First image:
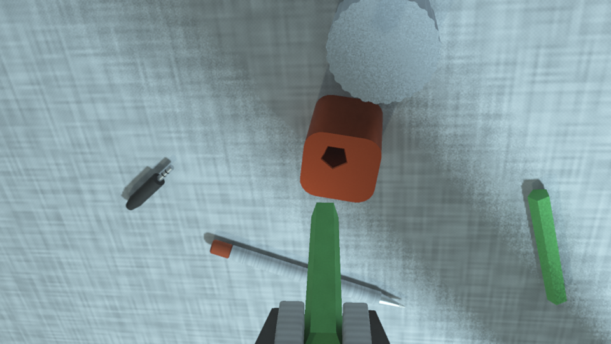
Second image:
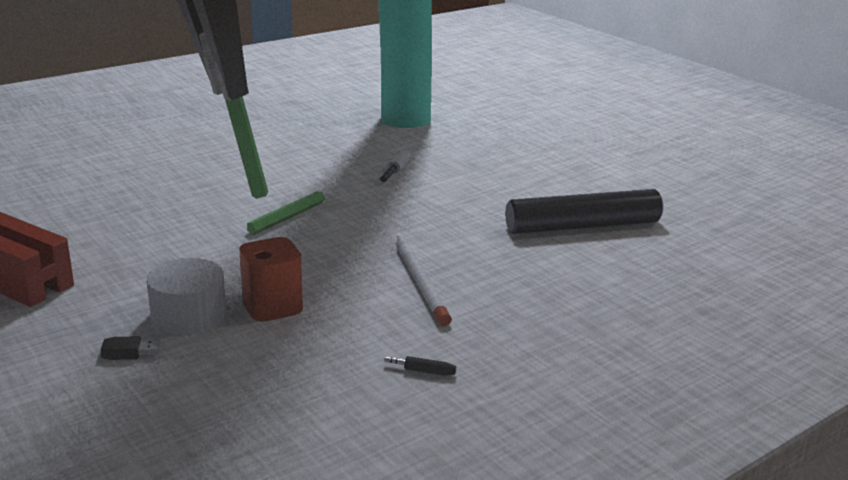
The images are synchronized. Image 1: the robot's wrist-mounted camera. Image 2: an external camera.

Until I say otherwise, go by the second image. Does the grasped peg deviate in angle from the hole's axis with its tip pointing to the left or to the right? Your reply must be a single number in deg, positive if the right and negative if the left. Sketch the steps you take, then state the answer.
Tip at (260, 194)
50 mm back along its center line: (241, 124)
If it were straight, that would be at (256, 122)
The difference has a component of 15.8 px to the left
At about 1.6 px/mm, that's 15.8 / 1.6 = 9.9 mm
Its tail end leans asin(9.9 / 50) = 11° that way, so its tip points to the right
Answer: 11
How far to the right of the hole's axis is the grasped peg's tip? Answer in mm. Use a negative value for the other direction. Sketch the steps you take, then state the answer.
Tip at (260, 194), hole at (263, 254)
Gap along the axis ≈ 44.6 mm
Pushed straight in, it lands at (263, 254)
Its miss has a component of 0.2 px to the right
Scale that way ≈ 1.5 px/mm
Offset = 0.2 / 1.5 = 0.1 mm
Answer: 0.1
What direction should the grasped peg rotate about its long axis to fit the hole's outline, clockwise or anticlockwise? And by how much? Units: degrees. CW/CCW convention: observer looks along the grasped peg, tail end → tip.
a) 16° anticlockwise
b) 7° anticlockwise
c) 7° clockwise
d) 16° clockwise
c
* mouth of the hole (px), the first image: (334, 157)
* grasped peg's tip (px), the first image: (324, 213)
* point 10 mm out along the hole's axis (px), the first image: (332, 168)
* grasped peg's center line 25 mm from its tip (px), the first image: (324, 243)
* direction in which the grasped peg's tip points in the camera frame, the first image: [0.04, -0.38, 0.92]
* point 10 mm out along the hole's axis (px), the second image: (262, 241)
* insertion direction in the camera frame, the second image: [-0.03, 0.89, 0.46]
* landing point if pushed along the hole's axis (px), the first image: (334, 157)
